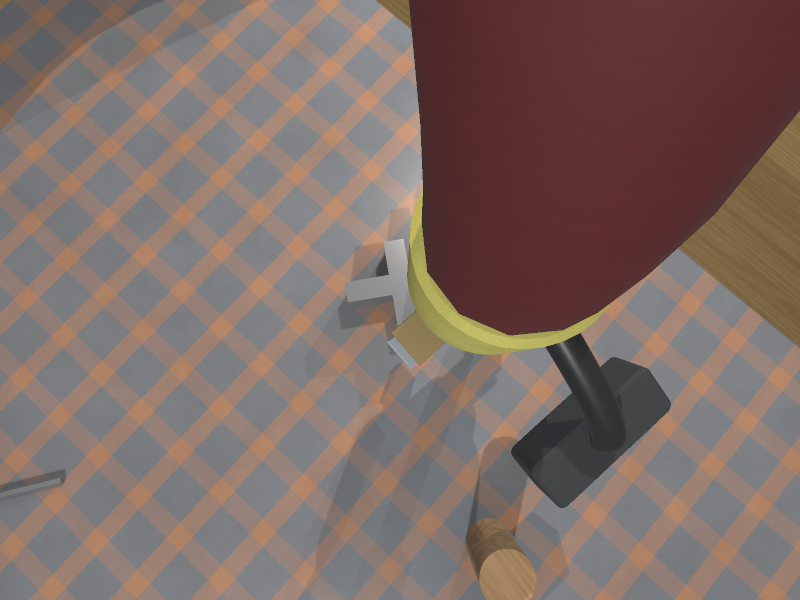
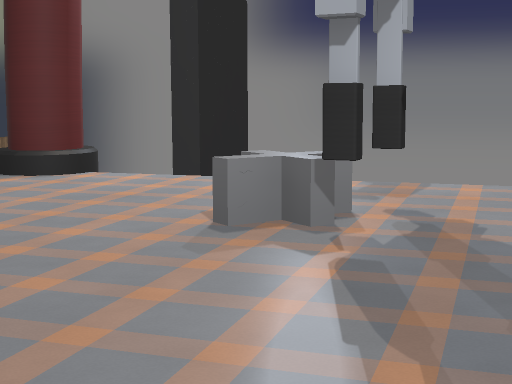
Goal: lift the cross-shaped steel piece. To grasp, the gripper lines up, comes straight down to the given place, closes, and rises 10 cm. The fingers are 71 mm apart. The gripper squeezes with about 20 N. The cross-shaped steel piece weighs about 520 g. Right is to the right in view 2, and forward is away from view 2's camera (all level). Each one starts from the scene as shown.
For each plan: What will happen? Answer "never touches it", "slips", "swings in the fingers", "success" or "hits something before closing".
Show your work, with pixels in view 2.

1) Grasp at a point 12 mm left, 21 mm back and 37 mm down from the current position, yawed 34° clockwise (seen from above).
Open fingertips: (290, 235) and (402, 222)
Their height above the table: -2 mm
Way in: a finger hits the table at (297, 234).
Answer: hits something before closing

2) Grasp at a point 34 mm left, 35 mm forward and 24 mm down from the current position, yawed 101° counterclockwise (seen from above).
Open fingertips: (240, 188) and (360, 192)
Their height above the table: 10 mm
Way in: clear.
The fingers overlap it by 24 mm from their tips.
They meet a corner or a slope.
That's too steep for friction to hold.
Answer: slips

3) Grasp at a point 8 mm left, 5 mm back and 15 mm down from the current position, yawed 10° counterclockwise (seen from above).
Open fingertips: (342, 191) and (360, 175)
Their height above the table: 19 mm
Way in: clear.
The fingers overlap it by 14 mm from their tips.
They meet a corner or a slope.
That's too steep for friction to hold.
Answer: slips
